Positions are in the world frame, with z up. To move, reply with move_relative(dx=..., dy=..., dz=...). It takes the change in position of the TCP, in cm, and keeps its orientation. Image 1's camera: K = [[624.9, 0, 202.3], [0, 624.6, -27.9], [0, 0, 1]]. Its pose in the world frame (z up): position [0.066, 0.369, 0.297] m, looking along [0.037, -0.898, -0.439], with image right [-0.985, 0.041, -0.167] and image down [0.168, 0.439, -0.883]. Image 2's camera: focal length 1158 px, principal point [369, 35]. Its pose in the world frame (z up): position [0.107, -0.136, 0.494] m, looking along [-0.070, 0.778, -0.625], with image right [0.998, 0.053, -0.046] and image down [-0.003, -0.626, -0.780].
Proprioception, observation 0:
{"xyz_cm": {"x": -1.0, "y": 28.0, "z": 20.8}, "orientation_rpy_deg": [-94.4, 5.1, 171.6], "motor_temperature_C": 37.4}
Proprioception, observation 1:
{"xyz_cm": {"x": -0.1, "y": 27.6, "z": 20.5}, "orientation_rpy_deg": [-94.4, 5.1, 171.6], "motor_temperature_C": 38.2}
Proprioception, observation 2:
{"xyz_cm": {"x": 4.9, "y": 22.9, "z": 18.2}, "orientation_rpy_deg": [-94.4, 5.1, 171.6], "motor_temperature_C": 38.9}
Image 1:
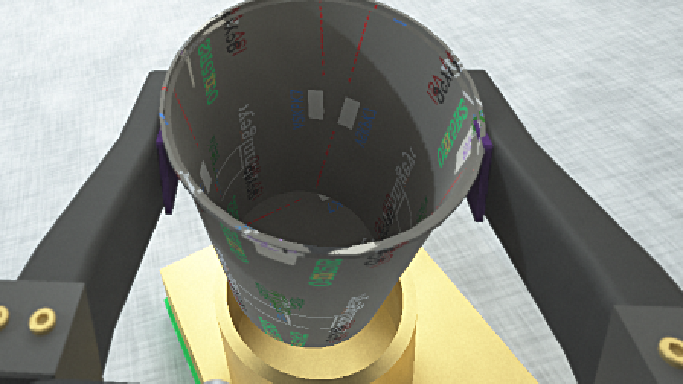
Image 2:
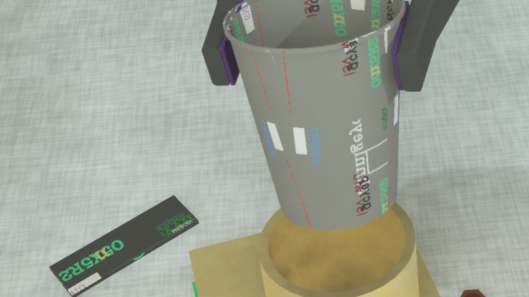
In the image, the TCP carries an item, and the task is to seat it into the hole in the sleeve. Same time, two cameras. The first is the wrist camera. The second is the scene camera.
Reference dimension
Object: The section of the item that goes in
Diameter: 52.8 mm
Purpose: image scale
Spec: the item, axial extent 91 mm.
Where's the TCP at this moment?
{"x": 4.9, "y": 22.9, "z": 18.2}
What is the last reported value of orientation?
[-94.4, 5.1, 171.6]
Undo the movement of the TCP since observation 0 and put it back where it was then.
move_relative(dx=-5.9, dy=5.1, dz=2.6)
